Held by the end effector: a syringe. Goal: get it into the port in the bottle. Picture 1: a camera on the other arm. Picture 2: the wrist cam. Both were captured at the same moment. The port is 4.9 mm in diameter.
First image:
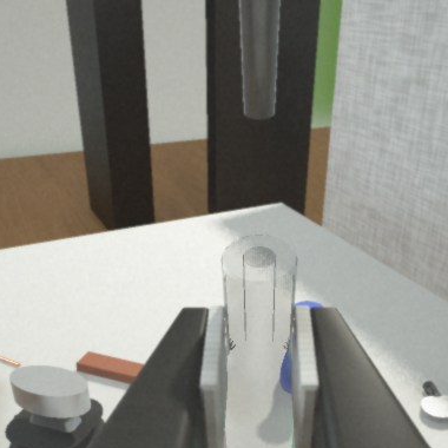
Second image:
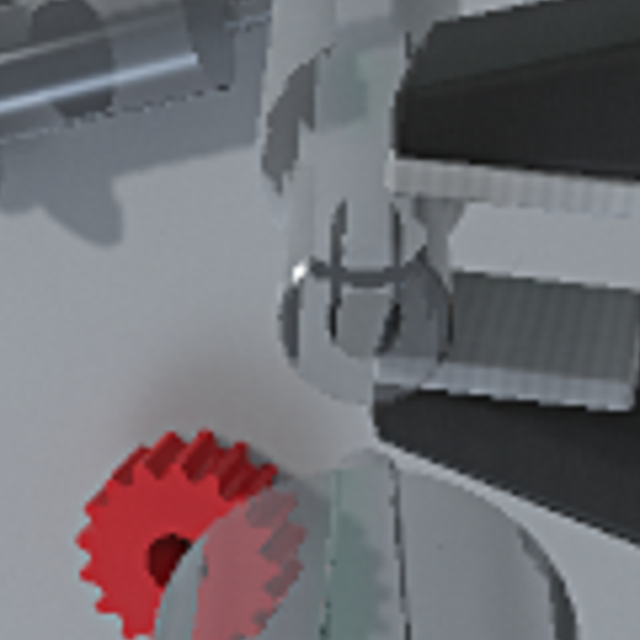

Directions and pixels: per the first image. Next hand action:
It's lined up and straight, so push it straight in.
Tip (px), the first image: (259, 112)
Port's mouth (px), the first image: (259, 256)
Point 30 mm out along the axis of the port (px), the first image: (259, 53)
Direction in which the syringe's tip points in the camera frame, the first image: [0.00, 0.73, 0.69]
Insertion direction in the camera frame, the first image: [0.00, 0.73, 0.69]
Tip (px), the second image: (366, 478)
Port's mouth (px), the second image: (366, 325)
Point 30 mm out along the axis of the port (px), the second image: (366, 533)
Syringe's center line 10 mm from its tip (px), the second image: (366, 557)
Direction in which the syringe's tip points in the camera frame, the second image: [0.02, -0.55, 0.83]
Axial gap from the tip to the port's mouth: 23.0 mm
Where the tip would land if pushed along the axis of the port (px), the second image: (366, 325)
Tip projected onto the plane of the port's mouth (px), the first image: (259, 256)
